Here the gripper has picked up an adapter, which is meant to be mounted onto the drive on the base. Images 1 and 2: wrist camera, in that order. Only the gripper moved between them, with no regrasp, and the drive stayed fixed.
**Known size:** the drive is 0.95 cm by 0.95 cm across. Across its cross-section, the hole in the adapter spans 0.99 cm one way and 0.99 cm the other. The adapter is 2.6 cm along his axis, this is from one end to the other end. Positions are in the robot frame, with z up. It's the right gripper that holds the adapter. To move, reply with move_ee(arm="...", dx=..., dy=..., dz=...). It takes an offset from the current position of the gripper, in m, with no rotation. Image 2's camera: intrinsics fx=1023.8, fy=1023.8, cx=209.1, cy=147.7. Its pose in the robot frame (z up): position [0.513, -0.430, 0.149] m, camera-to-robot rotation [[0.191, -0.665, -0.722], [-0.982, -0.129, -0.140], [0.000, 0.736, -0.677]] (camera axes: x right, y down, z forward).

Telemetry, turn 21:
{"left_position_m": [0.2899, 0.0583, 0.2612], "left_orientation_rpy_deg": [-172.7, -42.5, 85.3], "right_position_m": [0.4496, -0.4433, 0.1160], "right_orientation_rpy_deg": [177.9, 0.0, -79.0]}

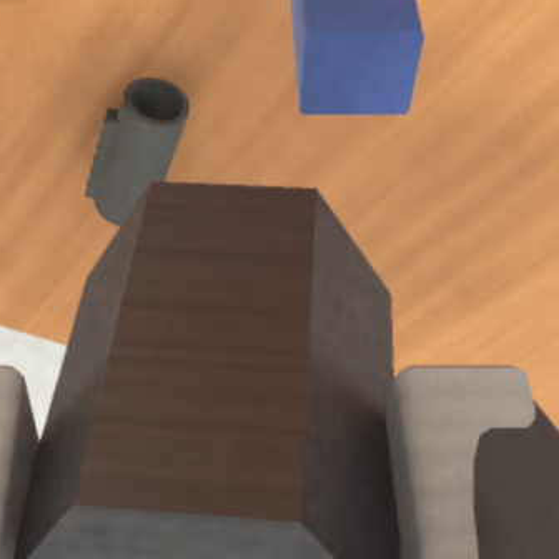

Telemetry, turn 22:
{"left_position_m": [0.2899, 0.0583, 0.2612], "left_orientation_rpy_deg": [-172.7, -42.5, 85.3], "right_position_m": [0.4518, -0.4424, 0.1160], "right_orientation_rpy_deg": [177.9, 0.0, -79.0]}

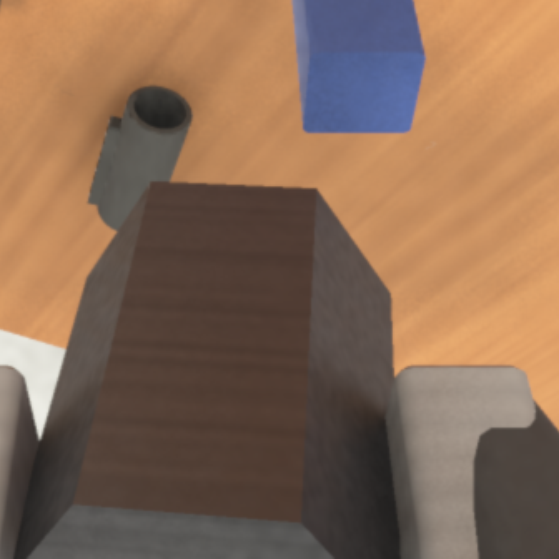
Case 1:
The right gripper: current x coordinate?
0.4518
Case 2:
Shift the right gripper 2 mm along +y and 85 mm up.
move_ee(arm="right", dx=0.0000, dy=0.0020, dz=0.0850)
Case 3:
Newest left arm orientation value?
[-172.7, -42.5, 85.3]
